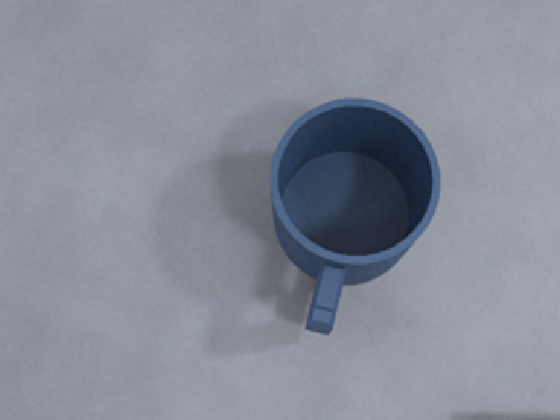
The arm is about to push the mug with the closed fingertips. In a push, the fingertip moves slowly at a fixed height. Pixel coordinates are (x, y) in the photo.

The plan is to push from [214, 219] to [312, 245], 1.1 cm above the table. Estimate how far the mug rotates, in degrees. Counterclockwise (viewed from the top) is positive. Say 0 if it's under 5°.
22
